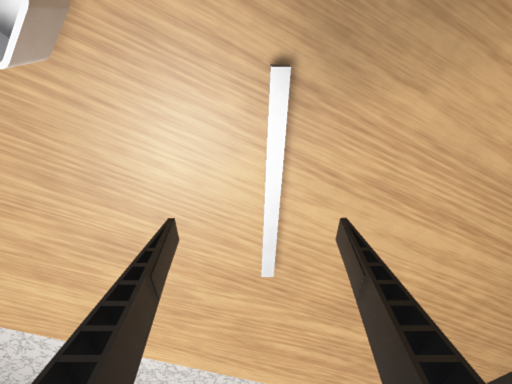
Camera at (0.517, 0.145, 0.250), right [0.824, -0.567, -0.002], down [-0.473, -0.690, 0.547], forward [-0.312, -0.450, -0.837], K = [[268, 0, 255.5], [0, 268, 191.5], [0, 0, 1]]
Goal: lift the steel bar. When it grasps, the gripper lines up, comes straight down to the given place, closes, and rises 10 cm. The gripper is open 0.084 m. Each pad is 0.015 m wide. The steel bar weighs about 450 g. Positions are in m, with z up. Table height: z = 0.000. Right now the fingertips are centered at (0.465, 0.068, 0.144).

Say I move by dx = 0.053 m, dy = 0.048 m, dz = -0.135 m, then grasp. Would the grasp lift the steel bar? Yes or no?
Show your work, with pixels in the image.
Open fingertips: (225, 52) and (330, 51)
Their height above the table: 0.009 m
Way in: clear.
Between the pads: nothing. They close 0.002 m to the side of it.
Answer: No

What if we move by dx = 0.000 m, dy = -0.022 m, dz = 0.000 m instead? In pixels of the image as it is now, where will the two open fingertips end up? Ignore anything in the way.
(205, 254) and (354, 254)

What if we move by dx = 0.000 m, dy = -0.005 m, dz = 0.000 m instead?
(183, 235) and (341, 234)
